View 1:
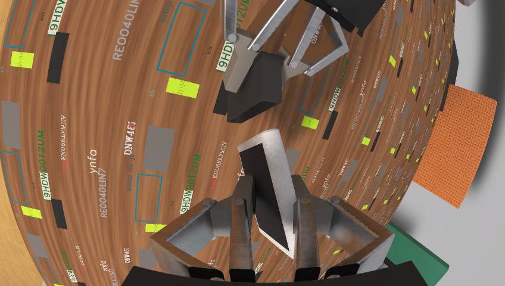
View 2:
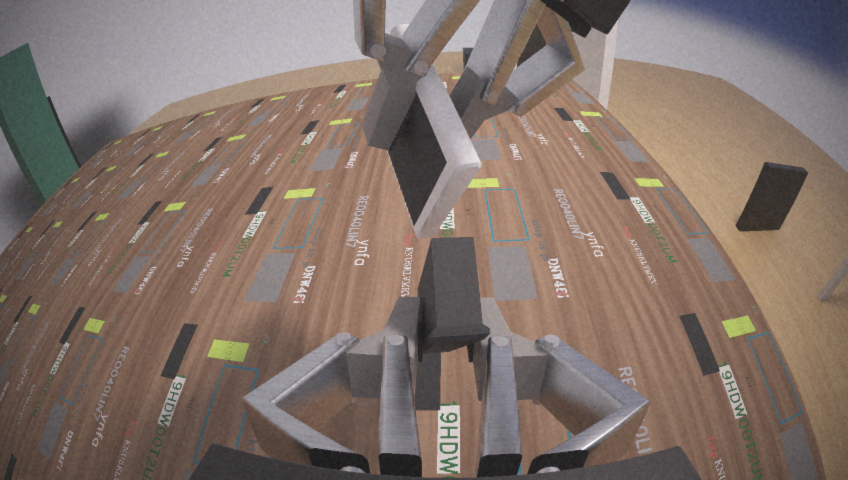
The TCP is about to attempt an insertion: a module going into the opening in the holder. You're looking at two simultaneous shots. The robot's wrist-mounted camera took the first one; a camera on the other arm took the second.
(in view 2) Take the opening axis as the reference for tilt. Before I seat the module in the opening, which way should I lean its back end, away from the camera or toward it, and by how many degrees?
Away from the camera, by 6 degrees.
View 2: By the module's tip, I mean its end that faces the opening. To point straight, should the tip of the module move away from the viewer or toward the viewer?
toward
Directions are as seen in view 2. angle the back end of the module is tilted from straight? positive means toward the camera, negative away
+6°
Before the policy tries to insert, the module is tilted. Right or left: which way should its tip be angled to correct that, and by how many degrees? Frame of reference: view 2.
Left, 15 degrees
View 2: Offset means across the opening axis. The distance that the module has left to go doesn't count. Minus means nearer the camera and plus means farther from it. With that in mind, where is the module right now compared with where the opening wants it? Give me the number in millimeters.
-12 mm
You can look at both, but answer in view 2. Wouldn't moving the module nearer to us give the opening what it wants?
No
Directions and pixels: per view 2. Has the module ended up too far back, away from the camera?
No
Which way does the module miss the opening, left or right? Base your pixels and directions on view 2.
right
